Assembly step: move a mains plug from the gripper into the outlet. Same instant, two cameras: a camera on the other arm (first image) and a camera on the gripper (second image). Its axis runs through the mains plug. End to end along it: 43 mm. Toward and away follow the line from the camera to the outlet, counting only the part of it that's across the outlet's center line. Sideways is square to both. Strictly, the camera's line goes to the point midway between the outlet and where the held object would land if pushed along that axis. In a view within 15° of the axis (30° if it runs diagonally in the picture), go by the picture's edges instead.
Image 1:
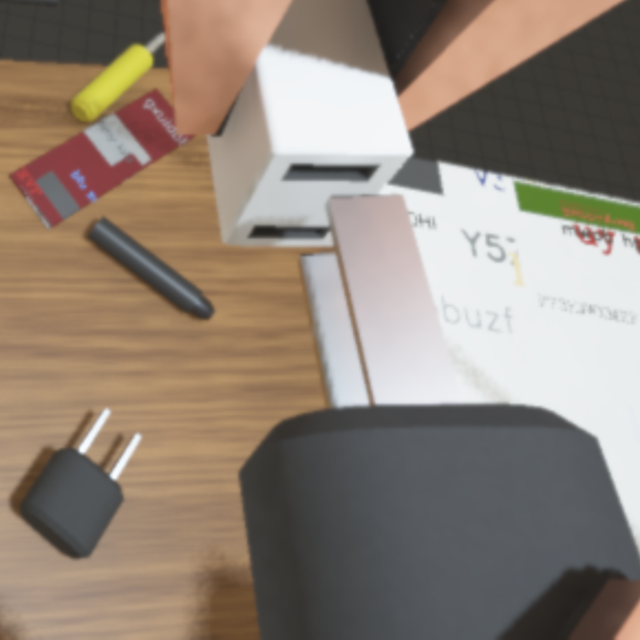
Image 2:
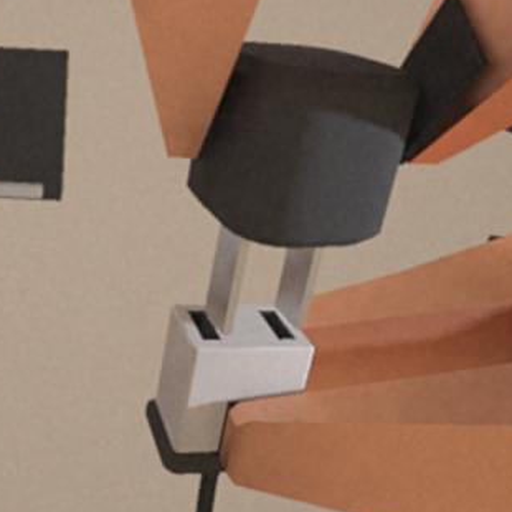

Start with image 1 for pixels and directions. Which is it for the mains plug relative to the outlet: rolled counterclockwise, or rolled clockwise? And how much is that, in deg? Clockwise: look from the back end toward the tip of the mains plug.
6 deg counterclockwise

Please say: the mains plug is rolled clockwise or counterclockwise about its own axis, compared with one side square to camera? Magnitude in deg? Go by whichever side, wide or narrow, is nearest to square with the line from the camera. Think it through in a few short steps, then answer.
Across its tip, its midline runs from x=310, y=228 to x=380, y=226
Square to the camera, that would run from x=310, y=232 to x=381, y=221
So it's rolled about 18° clockwise
Final answer: 18 deg clockwise

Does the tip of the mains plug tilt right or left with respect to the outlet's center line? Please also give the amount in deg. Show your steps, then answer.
Tip at x=345, y=227
30 mm back along its center line: x=432, y=597
If it were straight, that would be at x=432, y=597
The difference has a component of 0.0 px right
At about 14.78 px/mm, that's 0.0 / 14.78 = 0.0 mm
Its back end leans asin(0.0 / 30) = 0° that way
Final answer: 0 deg

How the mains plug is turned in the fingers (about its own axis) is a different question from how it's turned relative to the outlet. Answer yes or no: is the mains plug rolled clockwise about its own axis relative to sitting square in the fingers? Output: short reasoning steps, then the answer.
Across its tip, its midline runs from x=310, y=228 to x=380, y=226
Square in the fingers, that would run from x=314, y=224 to x=376, y=230
So it's rolled about 16° counterclockwise
Final answer: no
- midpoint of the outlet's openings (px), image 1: x=308, y=204
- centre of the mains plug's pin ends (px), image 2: x=253, y=321
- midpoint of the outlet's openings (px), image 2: x=240, y=324
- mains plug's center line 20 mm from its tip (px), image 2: x=278, y=205
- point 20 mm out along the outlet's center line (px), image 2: x=263, y=213
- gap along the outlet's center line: 2.6 mm
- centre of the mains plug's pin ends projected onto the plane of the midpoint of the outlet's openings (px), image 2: x=250, y=335
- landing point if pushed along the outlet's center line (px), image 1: x=339, y=202
